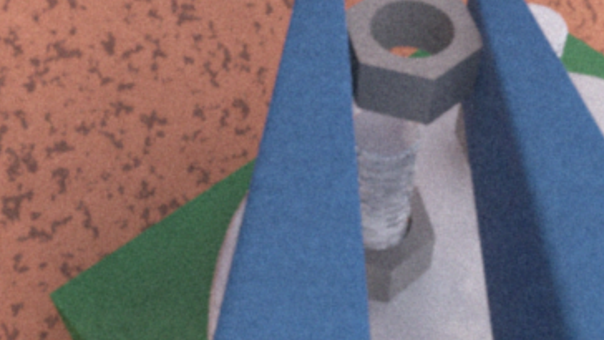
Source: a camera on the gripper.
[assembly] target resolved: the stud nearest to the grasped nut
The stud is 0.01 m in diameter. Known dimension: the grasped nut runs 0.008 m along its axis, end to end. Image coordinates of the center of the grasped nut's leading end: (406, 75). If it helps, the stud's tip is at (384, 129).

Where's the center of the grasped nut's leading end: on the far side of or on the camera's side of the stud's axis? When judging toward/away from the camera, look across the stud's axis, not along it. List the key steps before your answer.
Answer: Leading end at (406, 75), stud at (384, 129)
Gap along the axis ≈ 8.9 mm
Pushed straight on, it lands at (401, 121)
Its miss has a component of 10.7 px away from the camera
Scale that way ≈ 5.44 px/mm
Offset = 10.7 / 5.44 = 2.0 mm
Final answer: far side
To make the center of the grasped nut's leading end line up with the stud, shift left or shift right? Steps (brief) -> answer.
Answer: Leading end at (406, 75), stud at (384, 129)
Gap along the axis ≈ 8.9 mm
Pushed straight on, it lands at (401, 121)
Its miss has a component of 15.9 px right
Scale that way ≈ 7.36 px/mm
Offset = 15.9 / 7.36 = 2.2 mm
Final answer: left
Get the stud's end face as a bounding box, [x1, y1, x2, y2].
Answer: [349, 104, 419, 156]
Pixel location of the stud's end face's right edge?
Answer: (419, 134)
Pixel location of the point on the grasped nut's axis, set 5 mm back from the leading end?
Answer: (409, 48)
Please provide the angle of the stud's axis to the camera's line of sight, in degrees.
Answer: 42 degrees
